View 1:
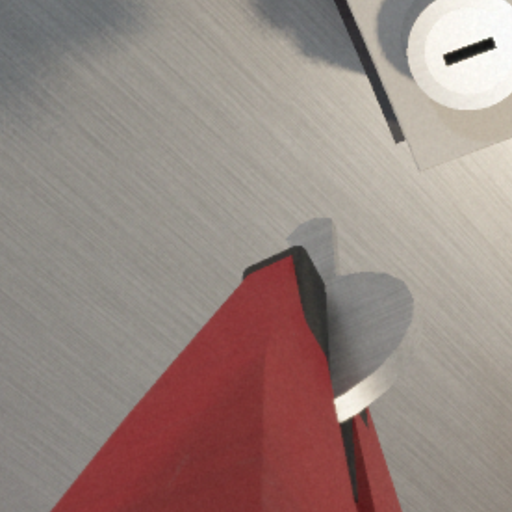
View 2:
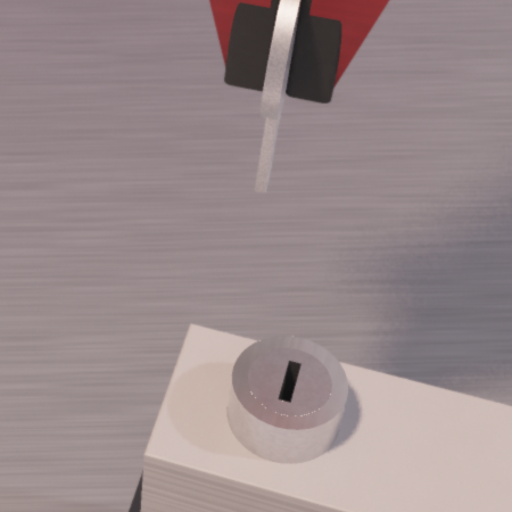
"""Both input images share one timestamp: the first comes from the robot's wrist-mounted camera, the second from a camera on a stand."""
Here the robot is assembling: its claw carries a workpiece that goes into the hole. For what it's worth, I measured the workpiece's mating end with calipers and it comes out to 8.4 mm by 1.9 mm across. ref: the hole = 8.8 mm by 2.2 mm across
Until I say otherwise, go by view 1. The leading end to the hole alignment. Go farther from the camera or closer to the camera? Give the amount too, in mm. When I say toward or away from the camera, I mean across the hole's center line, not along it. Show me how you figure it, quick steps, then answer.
View 1: leading end at [309, 226], hole at [469, 51]
View 2: leading end at [261, 187], hole at [289, 381]
Let g be the gap along the axis, d the offset away from view 1's camera, and s the offset to the right in view 1
s ≈ -31.3 mm
In view 1 it looks 8.1 mm out along the axis: 0.3 g + 0.88 d + 0.37 s = 8.1
In view 2 it looks 34.0 mm out along the axis: 0.61 g + 0.17 d - 0.78 s = 34.0
Solving: g = 10.5 mm, d = 18.8 mm
So: 18.8 mm closer
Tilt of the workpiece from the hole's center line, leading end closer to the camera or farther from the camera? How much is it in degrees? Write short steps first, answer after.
Leading end at [309, 226]
10 mm back along its center line: [309, 254]
If it were straight, that would be at [309, 255]
The difference has a component of 1.5 px closer to the camera
At about 6.07 px/mm, that's 1.5 / 6.07 = 0.2 mm
Its rear end leans asin(0.2 / 10) = 1° that way, so its leading end points farther from the camera
So: 1 degree farther
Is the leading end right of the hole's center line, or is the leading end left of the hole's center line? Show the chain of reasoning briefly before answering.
Leading end at [309, 226], hole at [469, 51]
Gap along the axis ≈ 10.8 mm
Pushed straight in, it lands at [309, 198]
Its miss has a component of 191.7 px left
Scale that way ≈ 6.12 px/mm
Offset = 191.7 / 6.12 = 31.3 mm
So: Left
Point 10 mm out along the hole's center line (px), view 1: [481, 67]
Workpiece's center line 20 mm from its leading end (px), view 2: [274, 108]
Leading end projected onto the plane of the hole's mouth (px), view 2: [256, 227]
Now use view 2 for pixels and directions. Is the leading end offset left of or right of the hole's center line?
Left
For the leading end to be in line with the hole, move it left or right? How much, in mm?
10.2 mm right
